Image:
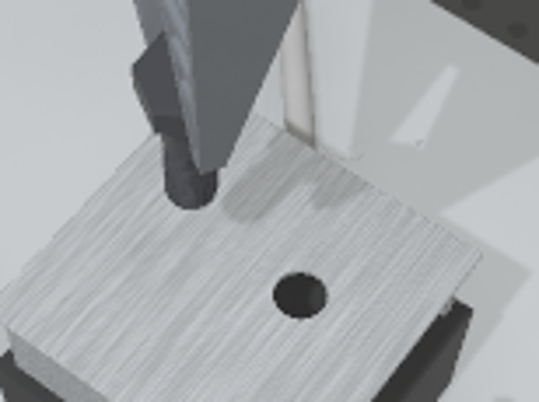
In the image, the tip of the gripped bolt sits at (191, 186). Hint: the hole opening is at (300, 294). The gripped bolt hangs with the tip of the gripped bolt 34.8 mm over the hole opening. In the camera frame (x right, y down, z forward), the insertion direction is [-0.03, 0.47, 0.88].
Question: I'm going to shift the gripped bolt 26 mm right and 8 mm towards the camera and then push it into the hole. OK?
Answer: No. Swing the gripped bolt's tail end 8° away from the camera, pivoting on its tip. Then make that move, and push it straight in.
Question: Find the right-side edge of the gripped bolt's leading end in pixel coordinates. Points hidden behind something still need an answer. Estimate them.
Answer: (217, 187)
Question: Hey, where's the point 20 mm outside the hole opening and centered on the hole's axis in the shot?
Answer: (304, 253)
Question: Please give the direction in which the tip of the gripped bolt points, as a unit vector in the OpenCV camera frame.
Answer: [-0.04, 0.34, 0.94]
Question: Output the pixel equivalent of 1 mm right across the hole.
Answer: 4.2
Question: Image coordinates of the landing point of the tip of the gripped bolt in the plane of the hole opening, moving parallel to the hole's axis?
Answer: (194, 263)
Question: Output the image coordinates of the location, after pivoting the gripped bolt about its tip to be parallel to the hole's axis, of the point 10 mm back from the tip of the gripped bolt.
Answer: (190, 161)
